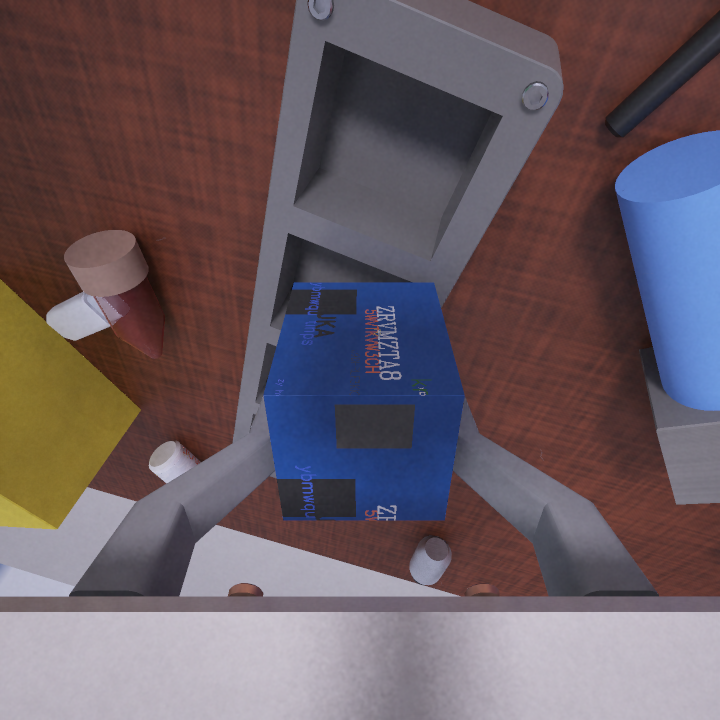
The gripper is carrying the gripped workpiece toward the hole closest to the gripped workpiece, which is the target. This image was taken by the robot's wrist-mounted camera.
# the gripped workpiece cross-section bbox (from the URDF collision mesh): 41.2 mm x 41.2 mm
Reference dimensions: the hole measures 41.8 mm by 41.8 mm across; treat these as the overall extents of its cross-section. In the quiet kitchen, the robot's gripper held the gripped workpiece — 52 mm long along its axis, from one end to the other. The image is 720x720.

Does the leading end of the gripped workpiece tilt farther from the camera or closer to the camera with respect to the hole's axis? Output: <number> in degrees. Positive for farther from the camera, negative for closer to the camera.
15
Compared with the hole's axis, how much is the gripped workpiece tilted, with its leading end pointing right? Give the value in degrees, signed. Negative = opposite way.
-9
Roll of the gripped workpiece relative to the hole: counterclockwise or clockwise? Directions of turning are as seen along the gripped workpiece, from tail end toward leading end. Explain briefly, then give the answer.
Across its leading end, its midline runs from (299, 341) to (428, 341)
Matched to the hole, that would run from (301, 324) to (423, 357)
So it's rolled about 18° counterclockwise
Answer: counterclockwise
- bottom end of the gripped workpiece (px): (364, 341)
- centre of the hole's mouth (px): (337, 307)
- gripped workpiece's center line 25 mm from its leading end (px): (364, 390)
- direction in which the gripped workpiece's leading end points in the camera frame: [0.00, -0.58, 0.81]
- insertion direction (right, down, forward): [0.23, -0.71, 0.66]
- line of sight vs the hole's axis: 43°
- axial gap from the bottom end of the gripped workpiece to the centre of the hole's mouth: 10.0 mm
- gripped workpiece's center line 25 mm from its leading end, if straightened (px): (343, 401)
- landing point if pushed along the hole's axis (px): (371, 320)
